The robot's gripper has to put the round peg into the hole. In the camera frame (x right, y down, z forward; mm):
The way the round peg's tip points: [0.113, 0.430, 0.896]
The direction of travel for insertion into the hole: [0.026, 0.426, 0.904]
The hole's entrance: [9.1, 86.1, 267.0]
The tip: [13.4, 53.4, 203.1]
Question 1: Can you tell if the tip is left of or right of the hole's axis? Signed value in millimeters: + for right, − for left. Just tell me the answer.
6.1
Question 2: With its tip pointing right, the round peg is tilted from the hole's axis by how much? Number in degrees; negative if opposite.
5
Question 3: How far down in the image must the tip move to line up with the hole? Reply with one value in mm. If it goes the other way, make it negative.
2.4
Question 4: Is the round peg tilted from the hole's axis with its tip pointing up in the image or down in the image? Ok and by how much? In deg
0°
